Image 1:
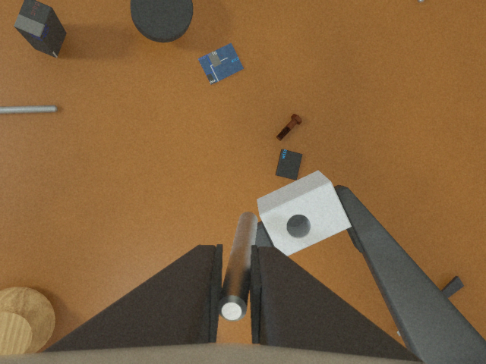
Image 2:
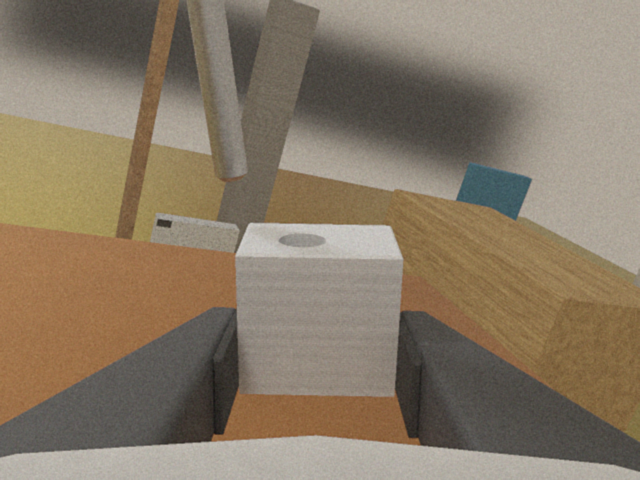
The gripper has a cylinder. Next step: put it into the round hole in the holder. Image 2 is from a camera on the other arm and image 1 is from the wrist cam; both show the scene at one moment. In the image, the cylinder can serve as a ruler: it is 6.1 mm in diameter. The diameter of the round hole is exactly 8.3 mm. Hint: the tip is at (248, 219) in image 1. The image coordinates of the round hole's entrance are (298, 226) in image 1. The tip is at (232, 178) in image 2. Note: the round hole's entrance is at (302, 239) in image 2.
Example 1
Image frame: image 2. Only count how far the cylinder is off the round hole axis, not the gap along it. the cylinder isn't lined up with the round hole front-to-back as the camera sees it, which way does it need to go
forward, toward the camera
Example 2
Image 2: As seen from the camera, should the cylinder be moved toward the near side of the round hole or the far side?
near
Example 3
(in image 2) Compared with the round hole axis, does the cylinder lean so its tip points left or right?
Right
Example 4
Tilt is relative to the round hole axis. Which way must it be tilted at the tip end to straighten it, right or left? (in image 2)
left
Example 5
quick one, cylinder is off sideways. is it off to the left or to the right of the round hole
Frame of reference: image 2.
to the left
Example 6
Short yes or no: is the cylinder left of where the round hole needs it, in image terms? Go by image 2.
Yes
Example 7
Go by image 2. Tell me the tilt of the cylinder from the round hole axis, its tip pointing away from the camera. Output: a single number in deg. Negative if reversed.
2.1
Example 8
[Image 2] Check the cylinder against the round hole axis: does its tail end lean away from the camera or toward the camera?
Toward
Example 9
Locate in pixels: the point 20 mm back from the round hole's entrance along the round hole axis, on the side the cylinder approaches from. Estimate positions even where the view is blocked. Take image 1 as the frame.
(307, 244)
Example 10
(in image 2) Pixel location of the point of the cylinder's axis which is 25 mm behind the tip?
(210, 37)
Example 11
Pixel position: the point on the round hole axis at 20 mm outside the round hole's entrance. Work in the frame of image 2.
(303, 120)
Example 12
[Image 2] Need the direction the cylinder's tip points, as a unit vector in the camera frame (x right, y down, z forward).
[0.09, 0.93, 0.36]
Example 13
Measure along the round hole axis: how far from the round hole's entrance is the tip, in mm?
7.7 mm
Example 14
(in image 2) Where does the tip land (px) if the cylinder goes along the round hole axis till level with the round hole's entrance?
(233, 218)
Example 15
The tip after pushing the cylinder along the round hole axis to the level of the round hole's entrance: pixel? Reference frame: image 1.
(248, 213)
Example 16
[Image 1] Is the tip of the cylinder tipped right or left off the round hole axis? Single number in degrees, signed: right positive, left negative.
5.8
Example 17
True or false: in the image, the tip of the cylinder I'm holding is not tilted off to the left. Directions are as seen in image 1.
True
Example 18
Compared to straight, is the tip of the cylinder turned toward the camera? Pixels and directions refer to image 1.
Yes
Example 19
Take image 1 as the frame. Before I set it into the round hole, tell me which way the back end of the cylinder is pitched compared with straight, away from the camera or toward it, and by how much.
Away from the camera by 3.9°
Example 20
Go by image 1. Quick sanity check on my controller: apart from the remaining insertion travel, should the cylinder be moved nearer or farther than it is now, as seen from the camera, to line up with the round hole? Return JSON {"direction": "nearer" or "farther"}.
{"direction": "farther"}
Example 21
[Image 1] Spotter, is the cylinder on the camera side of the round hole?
Yes
